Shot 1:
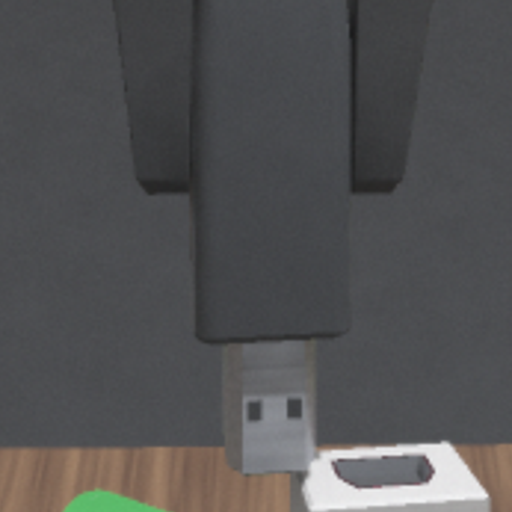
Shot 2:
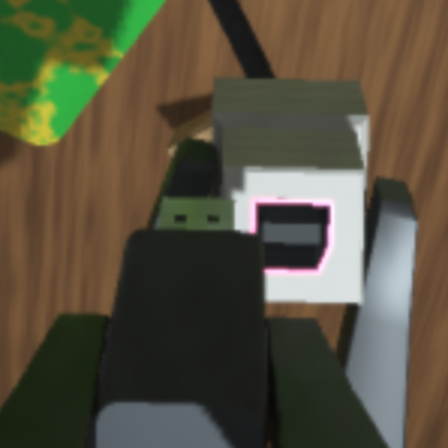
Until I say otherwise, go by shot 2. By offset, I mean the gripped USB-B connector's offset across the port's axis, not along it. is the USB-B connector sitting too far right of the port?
no
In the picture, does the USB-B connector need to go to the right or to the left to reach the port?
It needs to go to the right.
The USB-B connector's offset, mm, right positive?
-10.4 mm
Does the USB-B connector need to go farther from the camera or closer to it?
Farther from the camera, by 1.2 mm.
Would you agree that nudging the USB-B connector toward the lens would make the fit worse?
Yes
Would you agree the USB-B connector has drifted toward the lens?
Yes
